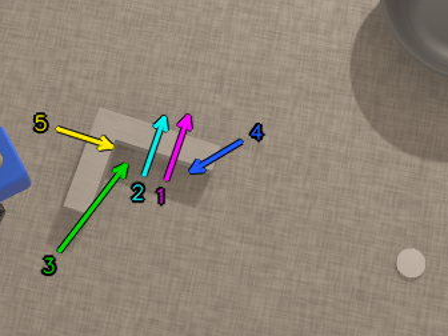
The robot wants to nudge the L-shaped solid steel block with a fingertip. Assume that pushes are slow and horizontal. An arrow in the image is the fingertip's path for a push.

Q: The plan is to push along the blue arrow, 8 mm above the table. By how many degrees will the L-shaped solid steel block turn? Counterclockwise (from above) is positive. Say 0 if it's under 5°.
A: -15

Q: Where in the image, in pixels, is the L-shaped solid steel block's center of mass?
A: (131, 153)

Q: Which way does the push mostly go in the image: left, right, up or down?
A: left
